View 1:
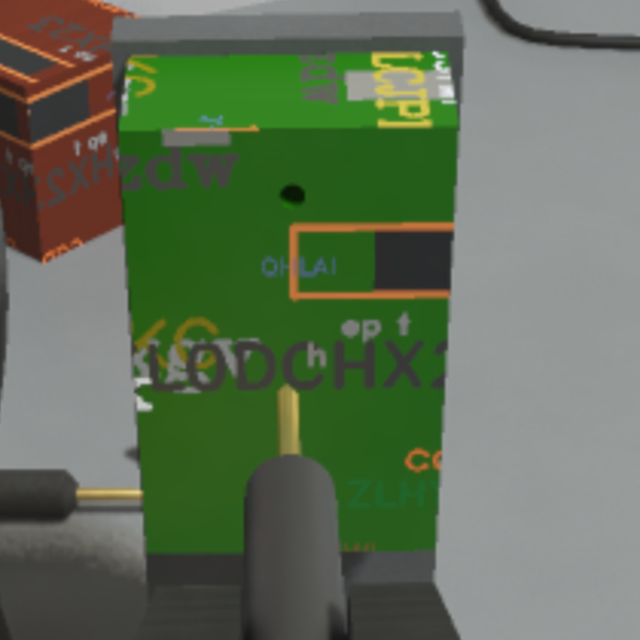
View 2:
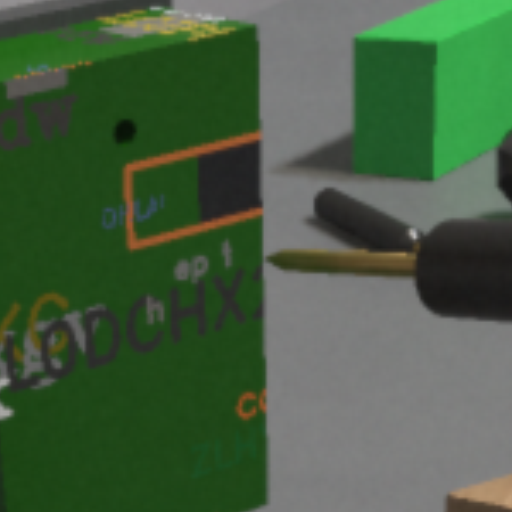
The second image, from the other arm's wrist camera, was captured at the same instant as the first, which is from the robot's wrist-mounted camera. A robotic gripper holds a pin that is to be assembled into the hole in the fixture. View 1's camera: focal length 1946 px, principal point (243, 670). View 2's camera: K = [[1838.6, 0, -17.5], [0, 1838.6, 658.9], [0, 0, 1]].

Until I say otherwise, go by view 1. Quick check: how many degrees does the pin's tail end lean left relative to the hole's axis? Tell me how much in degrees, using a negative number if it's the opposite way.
-0.5
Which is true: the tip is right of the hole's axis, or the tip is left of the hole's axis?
Left
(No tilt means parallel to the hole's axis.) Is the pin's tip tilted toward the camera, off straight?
No.
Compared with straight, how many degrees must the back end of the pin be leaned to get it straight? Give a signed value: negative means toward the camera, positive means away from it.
+10.4°
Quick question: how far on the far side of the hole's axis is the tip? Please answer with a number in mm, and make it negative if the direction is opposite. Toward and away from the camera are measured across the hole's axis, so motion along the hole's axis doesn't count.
8.2
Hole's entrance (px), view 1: (292, 196)
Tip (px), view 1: (286, 385)
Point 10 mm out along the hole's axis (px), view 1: (293, 240)
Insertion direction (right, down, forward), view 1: [0.01, -0.66, 0.75]
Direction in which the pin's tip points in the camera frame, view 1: [0.01, -0.51, 0.86]
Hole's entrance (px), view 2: (124, 132)
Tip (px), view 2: (265, 258)
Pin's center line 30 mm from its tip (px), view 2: (479, 269)
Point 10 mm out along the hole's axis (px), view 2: (177, 147)
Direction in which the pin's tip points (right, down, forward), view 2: [-0.47, -0.22, 0.85]
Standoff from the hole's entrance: 25.8 mm
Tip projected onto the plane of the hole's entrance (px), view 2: (122, 208)
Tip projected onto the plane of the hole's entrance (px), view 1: (284, 261)
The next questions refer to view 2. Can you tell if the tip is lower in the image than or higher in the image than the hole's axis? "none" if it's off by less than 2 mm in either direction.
Lower
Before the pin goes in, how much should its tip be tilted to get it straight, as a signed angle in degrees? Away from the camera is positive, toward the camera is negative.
-4.1°
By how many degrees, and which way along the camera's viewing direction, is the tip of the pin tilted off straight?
4.1° away from the camera
